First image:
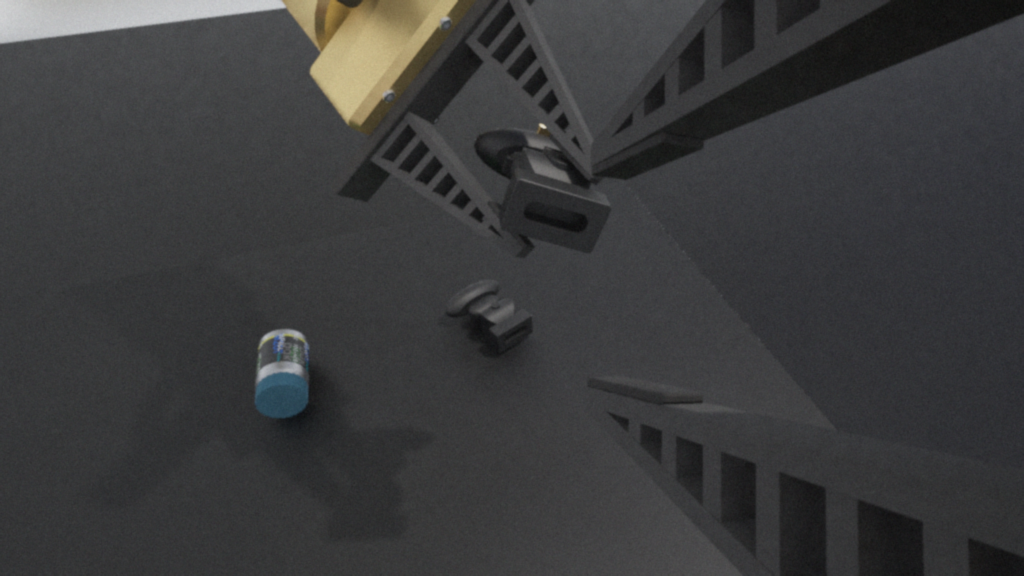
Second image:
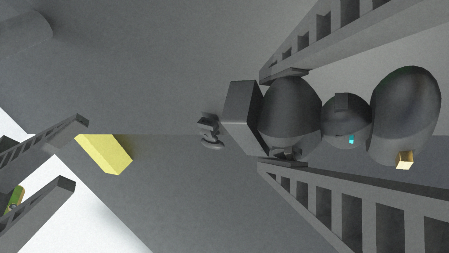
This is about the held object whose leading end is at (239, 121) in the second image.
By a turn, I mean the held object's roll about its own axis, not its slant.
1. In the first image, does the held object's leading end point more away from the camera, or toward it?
toward
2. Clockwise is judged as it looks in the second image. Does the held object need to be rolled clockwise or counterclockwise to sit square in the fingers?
counterclockwise
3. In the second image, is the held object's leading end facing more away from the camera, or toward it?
away
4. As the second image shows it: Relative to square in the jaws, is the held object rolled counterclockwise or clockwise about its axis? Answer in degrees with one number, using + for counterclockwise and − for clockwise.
-24
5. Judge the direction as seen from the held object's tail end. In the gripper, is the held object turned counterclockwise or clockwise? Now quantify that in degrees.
clockwise, 24°
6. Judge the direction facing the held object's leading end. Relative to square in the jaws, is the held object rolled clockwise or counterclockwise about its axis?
counterclockwise
